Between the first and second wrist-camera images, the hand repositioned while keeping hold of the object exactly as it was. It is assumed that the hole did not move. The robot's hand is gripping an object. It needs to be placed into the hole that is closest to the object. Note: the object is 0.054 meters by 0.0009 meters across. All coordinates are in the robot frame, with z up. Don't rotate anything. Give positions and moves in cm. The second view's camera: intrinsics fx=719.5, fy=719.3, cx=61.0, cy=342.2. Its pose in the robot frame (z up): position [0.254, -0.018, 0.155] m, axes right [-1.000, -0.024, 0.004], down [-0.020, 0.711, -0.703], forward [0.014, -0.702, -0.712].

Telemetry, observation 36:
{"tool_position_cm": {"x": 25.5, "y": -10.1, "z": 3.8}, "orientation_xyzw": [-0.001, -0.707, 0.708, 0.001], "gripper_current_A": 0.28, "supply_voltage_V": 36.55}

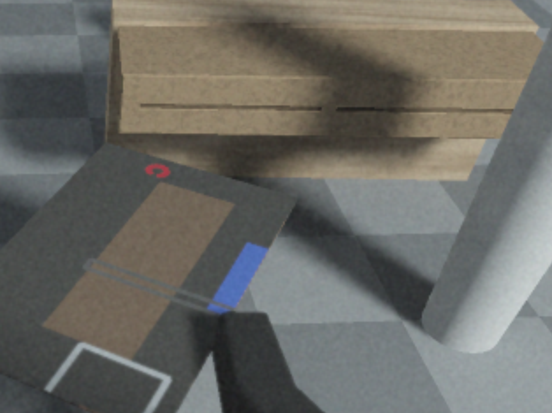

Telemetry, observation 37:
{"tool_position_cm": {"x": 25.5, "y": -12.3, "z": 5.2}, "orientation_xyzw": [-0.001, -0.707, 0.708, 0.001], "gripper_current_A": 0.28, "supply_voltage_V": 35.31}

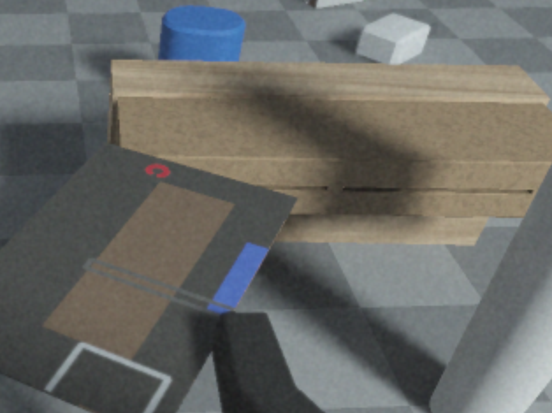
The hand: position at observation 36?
{"x": 25.5, "y": -10.1, "z": 3.8}
